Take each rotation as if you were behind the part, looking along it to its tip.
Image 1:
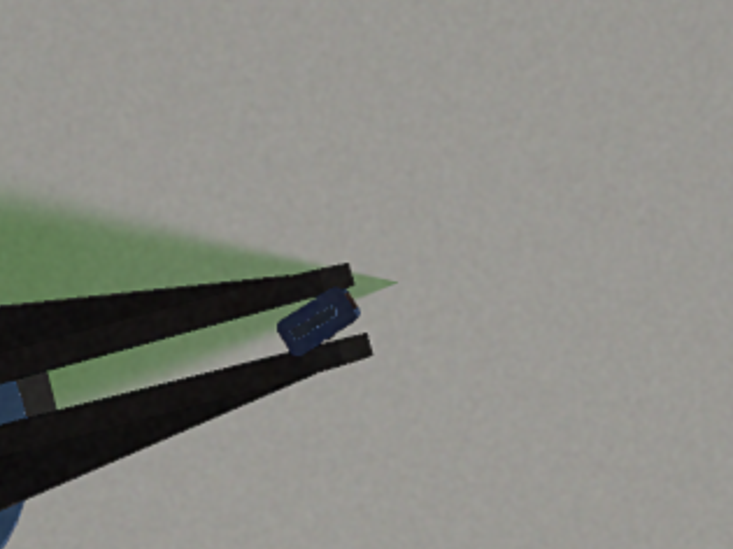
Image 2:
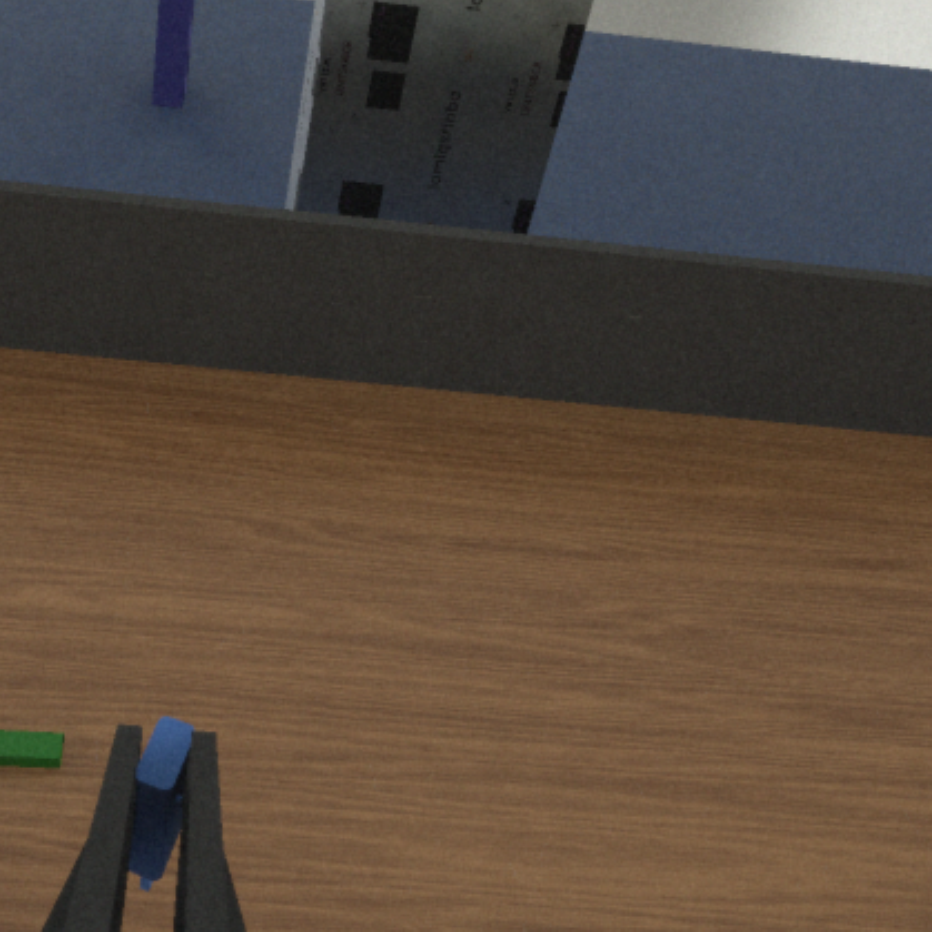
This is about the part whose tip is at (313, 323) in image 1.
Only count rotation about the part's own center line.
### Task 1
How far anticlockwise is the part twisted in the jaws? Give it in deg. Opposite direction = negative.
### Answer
-17

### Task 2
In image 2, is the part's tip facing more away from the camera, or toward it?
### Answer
Away

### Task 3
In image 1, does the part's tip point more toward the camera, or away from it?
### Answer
Toward

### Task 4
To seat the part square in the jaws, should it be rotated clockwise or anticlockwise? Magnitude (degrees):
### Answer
17 degrees anticlockwise
